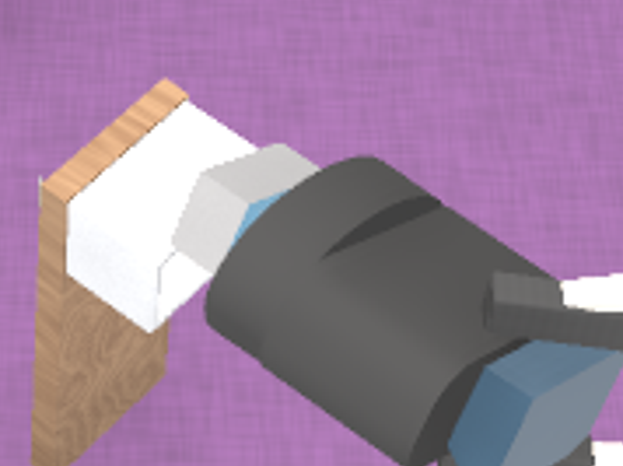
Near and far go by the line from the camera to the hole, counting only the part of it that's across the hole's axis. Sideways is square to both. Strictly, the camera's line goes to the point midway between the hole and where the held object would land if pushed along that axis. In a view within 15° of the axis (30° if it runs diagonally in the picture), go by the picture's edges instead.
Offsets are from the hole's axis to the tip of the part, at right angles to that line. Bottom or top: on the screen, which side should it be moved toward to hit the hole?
bottom
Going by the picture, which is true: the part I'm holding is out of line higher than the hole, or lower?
higher
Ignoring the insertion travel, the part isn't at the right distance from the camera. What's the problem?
It's too close to the camera.
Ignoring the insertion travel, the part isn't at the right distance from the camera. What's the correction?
Move it farther from the camera.
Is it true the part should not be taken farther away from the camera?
No
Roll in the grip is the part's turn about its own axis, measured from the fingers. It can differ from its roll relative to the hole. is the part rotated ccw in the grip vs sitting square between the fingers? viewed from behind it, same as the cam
no
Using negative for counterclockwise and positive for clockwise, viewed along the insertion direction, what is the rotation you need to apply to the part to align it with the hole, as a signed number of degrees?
-29°
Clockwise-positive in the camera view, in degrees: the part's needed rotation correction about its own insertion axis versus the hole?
-29°
